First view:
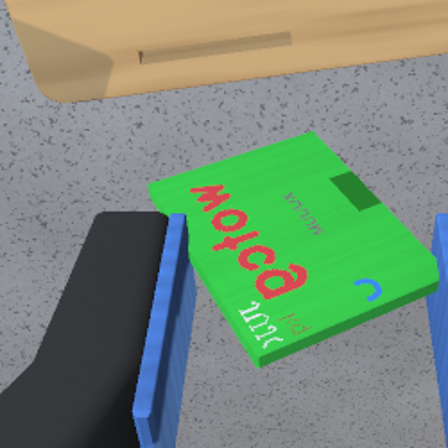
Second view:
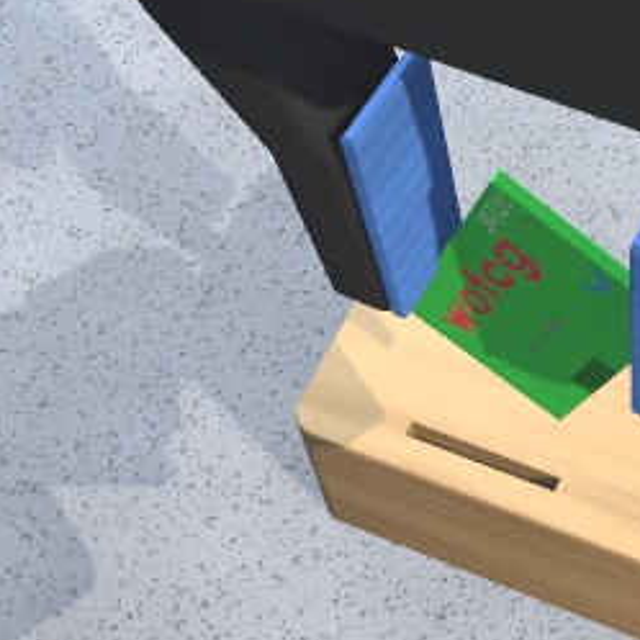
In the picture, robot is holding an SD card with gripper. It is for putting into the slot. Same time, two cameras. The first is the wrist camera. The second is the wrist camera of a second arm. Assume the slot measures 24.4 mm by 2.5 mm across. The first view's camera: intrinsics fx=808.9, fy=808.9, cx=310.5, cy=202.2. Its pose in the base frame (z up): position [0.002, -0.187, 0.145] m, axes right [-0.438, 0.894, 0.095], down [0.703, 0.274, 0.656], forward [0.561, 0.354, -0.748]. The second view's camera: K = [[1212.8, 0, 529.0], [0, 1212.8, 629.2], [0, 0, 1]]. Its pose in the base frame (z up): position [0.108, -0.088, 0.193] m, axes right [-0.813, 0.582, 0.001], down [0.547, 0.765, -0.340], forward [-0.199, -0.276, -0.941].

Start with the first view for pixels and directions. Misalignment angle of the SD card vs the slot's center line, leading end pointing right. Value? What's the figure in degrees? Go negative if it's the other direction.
-23
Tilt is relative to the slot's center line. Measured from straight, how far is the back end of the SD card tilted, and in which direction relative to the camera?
3°, toward the camera
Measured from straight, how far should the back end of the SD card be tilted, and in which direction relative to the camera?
3°, away from the camera
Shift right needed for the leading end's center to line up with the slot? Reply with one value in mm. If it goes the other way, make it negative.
-2
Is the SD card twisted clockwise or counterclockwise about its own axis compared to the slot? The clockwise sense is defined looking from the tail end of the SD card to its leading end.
clockwise
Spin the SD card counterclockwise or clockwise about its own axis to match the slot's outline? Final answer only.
counterclockwise
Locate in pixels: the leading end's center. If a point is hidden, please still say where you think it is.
[233, 162]
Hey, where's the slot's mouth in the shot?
[215, 48]
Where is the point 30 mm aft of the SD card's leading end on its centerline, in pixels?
[348, 307]
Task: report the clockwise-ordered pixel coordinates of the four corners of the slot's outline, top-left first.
[137, 51], [290, 31], [291, 44], [141, 64]
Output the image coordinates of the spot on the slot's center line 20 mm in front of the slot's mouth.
[216, 120]
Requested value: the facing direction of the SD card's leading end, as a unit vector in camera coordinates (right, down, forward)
[-0.48, -0.56, 0.67]
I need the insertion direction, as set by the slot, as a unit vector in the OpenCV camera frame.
[-0.10, -0.66, 0.75]
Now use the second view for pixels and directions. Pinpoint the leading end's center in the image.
[487, 359]
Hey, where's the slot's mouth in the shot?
[482, 456]
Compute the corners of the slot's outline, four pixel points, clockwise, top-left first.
[412, 421], [560, 478], [554, 491], [405, 434]
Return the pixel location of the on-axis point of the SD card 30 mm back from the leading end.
[581, 256]
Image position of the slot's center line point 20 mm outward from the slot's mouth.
[477, 385]
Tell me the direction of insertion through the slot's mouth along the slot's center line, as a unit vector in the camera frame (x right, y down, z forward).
[0.00, 0.34, 0.94]
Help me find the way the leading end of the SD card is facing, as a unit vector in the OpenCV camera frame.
[-0.36, 0.15, 0.92]
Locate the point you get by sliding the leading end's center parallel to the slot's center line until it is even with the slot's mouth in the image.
[493, 465]
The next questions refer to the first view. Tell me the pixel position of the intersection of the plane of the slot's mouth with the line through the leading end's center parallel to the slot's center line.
[229, 50]
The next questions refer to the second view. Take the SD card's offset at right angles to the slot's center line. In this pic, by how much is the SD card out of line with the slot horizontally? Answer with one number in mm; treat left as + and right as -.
-2 mm
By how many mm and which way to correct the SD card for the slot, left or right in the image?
2 mm left
